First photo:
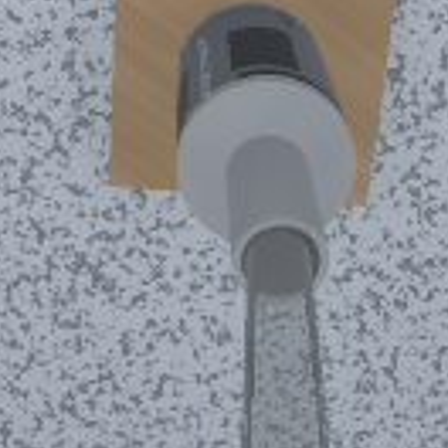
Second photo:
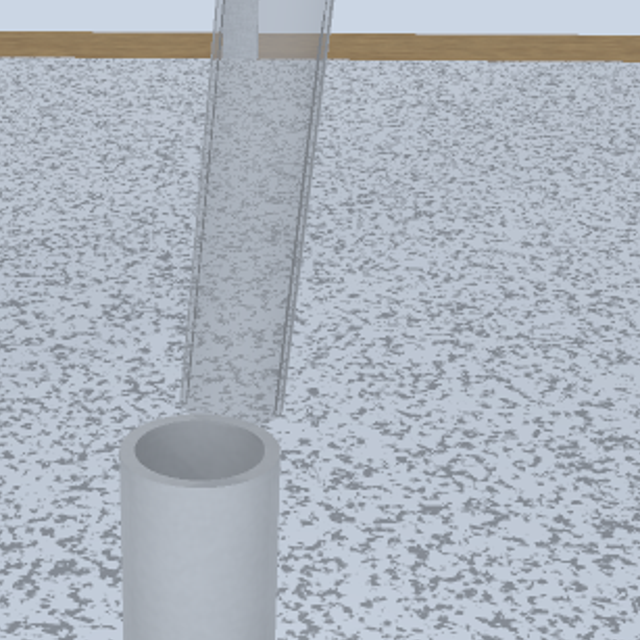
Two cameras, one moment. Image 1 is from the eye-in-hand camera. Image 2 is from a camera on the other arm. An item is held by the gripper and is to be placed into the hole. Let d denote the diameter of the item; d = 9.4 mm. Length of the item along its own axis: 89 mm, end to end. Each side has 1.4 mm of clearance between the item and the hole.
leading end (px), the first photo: x=278, y=261
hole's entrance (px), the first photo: x=280, y=262
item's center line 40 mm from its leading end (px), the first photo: x=284, y=414
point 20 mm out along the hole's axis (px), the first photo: x=290, y=335
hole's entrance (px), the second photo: x=199, y=449
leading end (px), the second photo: x=231, y=402
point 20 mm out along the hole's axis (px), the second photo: x=200, y=247
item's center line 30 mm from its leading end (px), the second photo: x=266, y=77
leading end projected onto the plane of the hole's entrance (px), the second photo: x=231, y=459
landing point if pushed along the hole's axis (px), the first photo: x=275, y=242
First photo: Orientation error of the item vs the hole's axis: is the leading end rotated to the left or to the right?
right
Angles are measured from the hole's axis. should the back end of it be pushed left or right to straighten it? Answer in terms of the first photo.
right
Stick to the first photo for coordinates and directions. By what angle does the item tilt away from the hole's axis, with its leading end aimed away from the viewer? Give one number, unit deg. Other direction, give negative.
+5
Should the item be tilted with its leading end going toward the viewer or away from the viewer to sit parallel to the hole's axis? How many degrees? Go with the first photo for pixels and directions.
toward, 5°
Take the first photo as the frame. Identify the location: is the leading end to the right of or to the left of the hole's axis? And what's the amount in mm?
left, 0.4 mm
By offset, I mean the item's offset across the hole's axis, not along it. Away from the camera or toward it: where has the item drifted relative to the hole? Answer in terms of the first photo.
Toward it
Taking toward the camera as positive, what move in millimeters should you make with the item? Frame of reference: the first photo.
-3.5 mm
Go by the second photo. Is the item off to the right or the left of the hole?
It's off to the right.
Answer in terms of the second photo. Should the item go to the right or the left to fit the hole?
It should go to the left.
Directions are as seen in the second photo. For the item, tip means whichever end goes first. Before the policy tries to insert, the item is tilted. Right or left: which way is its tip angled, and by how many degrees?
Left, 5 degrees
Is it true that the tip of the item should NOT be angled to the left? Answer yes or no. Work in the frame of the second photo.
yes
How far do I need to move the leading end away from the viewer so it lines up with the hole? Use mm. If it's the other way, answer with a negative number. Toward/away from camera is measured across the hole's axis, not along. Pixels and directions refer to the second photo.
+2.0
